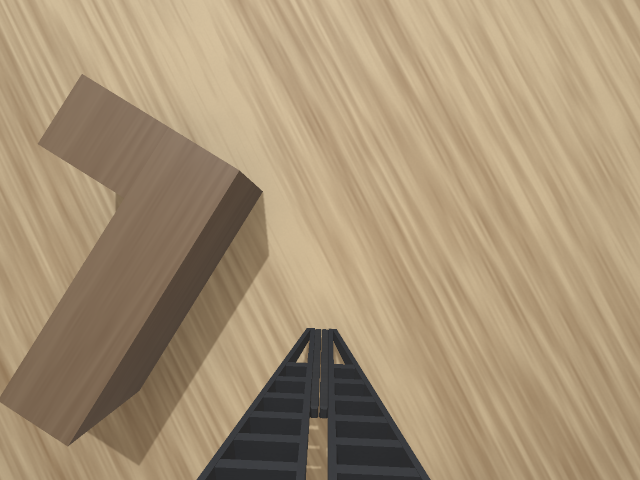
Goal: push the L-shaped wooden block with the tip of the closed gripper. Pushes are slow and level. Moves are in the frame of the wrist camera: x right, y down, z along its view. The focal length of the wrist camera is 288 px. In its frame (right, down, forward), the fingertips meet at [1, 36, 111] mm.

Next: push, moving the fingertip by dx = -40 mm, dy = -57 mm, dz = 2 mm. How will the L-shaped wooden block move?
It slides, and turns counterclockwise by about 25° (seen from above).
